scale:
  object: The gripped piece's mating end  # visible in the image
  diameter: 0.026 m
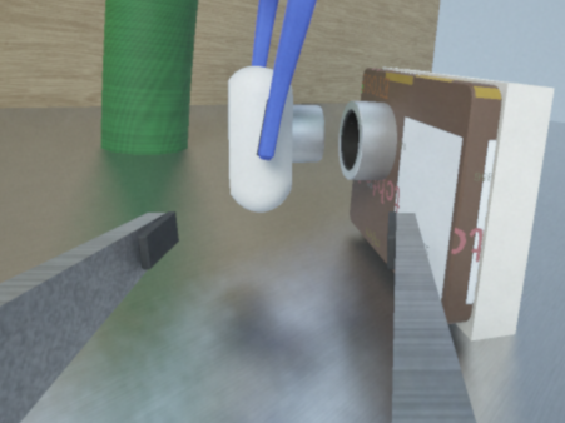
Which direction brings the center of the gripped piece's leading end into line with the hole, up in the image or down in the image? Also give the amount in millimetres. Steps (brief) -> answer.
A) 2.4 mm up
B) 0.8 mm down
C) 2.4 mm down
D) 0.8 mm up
Leading end at (319,133), hole at (349,140)
Gap along the axis ≈ 14.2 mm
Pushed straight in, it lands at (349,134)
Its miss has a component of 5.2 px up in the image
Scale that way ≈ 2.14 px/mm
Offset = 5.2 / 2.14 = 2.4 mm
So: C
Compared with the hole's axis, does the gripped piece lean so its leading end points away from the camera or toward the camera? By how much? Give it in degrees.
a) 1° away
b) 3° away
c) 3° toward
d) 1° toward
c
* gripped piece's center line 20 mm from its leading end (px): (274,133)
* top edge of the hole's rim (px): (350,111)
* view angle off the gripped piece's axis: 79°
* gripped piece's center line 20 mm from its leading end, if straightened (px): (274,131)
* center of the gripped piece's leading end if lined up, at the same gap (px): (319,138)
